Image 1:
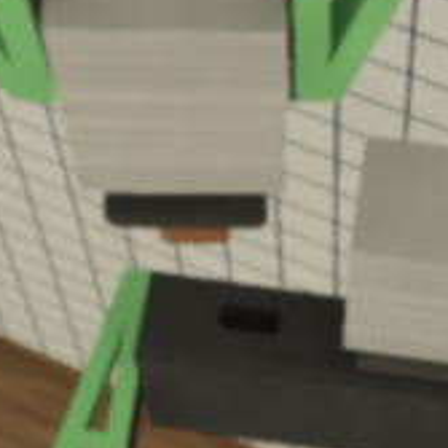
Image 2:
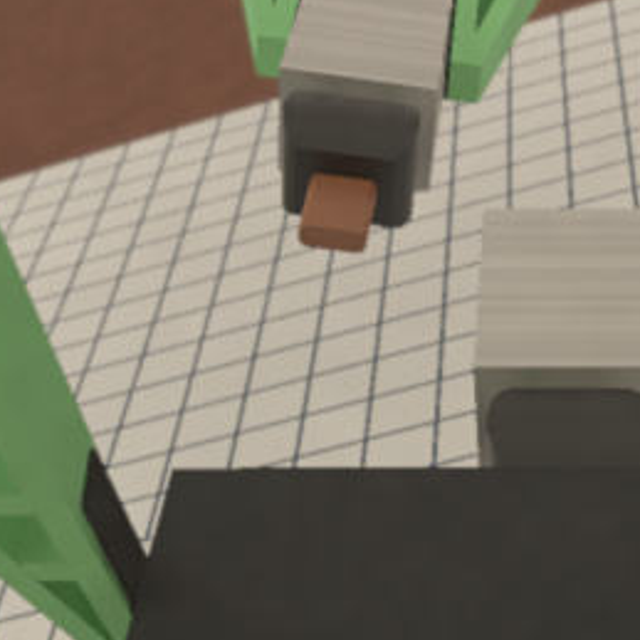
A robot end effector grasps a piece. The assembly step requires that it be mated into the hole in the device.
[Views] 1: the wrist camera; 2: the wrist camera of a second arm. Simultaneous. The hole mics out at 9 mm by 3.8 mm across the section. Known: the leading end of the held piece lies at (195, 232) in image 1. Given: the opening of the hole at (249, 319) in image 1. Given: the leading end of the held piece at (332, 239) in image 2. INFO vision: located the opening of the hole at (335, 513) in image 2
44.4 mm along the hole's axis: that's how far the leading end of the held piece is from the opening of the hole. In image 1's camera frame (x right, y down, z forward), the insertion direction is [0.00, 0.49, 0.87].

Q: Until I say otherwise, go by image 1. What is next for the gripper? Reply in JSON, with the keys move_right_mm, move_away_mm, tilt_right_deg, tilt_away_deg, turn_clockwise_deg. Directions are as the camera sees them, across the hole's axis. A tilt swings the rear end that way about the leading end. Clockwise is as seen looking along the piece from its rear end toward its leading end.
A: {"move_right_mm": 5.7, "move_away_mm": 4.6, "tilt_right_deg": -1, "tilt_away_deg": 0, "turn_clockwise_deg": 8}
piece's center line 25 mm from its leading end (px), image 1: (185, 139)
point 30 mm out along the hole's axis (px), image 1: (243, 237)
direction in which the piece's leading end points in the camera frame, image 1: [-0.01, 0.50, 0.87]
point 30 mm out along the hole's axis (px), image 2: (361, 348)
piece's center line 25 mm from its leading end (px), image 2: (354, 141)
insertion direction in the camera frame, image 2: [0.01, 0.71, -0.71]
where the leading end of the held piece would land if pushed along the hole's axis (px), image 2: (287, 469)
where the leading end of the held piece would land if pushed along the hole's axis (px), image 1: (212, 354)

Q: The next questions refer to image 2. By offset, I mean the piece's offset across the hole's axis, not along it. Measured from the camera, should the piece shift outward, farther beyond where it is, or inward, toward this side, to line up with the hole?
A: Outward

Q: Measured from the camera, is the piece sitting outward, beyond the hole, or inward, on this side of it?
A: Inward
